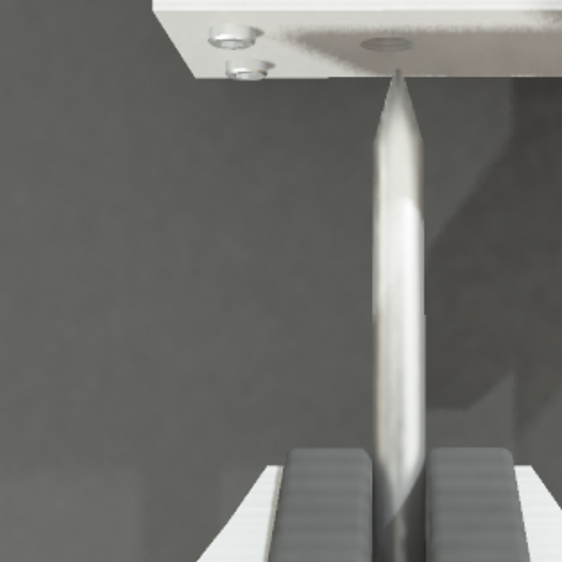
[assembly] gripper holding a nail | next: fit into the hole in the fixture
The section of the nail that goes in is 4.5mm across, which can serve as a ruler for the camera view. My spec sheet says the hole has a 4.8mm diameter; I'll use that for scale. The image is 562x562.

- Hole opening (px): [387, 44]
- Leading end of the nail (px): [398, 69]
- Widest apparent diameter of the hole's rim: 55 px
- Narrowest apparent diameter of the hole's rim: 15 px
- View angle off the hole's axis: 74.7°
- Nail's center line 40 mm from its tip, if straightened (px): [401, 534]
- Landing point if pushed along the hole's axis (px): [398, 52]
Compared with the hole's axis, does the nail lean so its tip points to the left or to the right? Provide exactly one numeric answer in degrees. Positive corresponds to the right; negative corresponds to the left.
+0.4
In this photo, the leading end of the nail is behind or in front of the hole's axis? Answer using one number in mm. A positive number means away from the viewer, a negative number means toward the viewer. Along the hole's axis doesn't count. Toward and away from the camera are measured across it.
+2.6
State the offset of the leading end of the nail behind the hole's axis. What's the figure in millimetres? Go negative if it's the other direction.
+2.6
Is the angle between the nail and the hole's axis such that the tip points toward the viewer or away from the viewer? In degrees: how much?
Toward, 0.7°
